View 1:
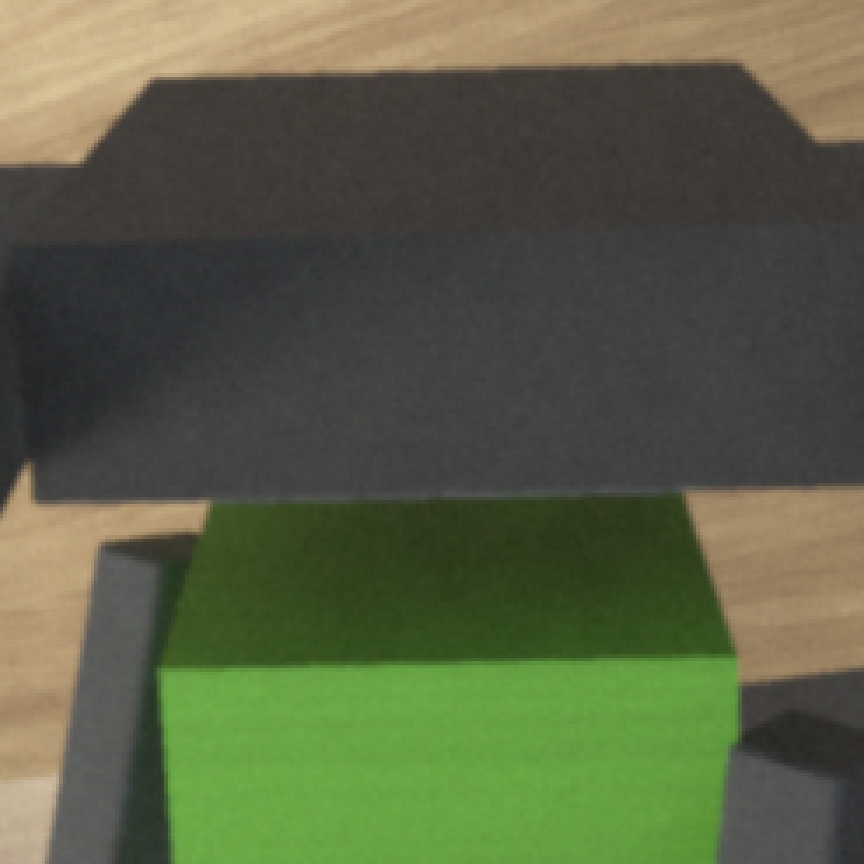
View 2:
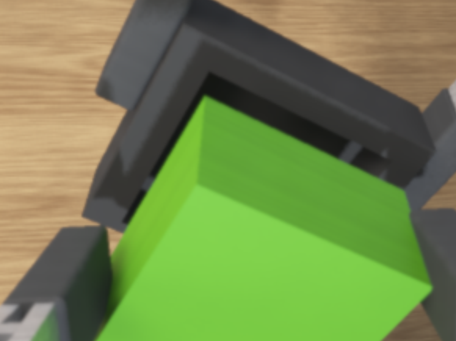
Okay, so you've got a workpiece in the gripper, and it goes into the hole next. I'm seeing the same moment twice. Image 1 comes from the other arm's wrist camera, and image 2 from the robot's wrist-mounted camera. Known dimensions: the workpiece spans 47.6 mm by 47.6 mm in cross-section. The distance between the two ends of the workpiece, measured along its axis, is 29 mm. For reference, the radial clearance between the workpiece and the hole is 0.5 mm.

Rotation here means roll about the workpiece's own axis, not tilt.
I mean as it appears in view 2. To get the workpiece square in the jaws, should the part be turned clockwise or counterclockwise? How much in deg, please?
32° counterclockwise
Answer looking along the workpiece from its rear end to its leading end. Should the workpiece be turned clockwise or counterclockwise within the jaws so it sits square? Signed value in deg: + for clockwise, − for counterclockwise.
-32
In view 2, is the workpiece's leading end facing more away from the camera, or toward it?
Away
